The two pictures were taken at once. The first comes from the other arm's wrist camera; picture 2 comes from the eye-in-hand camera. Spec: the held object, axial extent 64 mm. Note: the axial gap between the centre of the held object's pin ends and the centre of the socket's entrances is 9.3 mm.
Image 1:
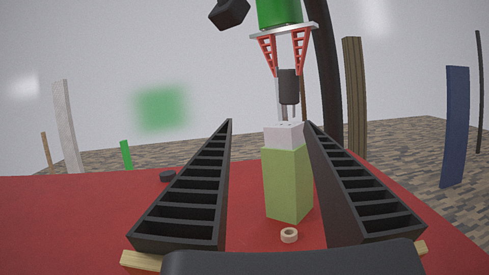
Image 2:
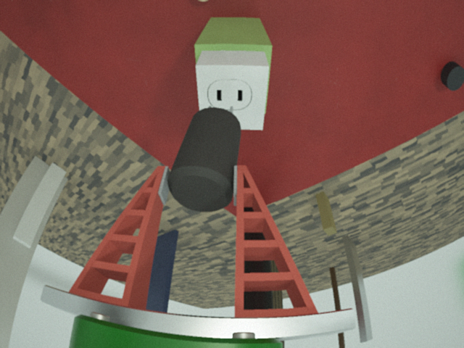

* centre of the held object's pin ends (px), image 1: [289, 117]
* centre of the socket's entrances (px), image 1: [285, 124]
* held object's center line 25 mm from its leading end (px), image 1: [289, 98]
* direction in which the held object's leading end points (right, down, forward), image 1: [0.06, 0.96, 0.28]
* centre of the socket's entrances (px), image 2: [229, 95]
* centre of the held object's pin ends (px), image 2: [221, 110]
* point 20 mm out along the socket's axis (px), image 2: [228, 113]
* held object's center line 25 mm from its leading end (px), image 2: [214, 135]
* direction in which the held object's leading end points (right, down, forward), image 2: [0.11, -0.73, 0.68]
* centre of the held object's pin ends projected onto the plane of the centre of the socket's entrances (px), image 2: [222, 102]
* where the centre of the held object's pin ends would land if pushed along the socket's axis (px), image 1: [290, 124]
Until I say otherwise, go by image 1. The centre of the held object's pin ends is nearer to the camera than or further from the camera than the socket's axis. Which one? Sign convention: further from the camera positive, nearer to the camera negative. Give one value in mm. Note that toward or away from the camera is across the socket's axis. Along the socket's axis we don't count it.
2
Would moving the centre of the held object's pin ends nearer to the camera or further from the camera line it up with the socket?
nearer
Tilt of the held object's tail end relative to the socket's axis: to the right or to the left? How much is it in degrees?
right, 4°
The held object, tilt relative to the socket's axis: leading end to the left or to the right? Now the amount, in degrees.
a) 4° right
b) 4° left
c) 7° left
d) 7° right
b
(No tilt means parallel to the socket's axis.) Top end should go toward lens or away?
away
